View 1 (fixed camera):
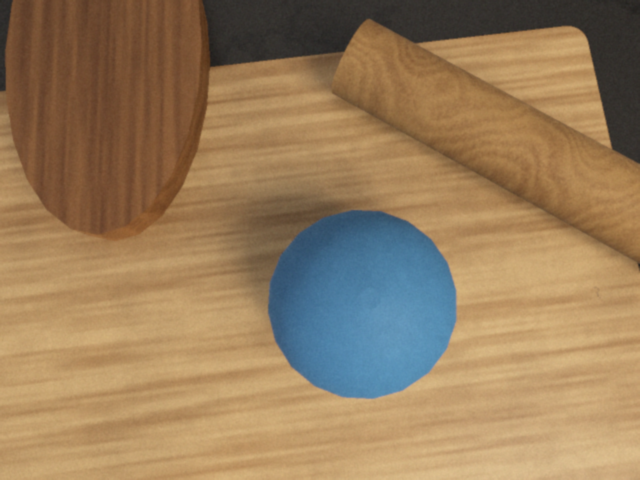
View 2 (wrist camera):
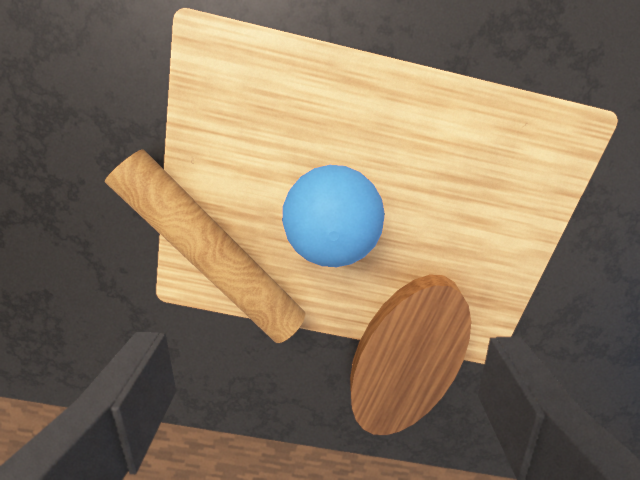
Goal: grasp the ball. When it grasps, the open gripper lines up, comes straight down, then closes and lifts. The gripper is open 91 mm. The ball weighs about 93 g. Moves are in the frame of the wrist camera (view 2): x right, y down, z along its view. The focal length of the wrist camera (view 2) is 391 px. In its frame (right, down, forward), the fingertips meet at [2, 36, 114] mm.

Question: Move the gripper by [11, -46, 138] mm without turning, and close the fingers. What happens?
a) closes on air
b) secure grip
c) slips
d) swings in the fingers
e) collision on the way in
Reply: b
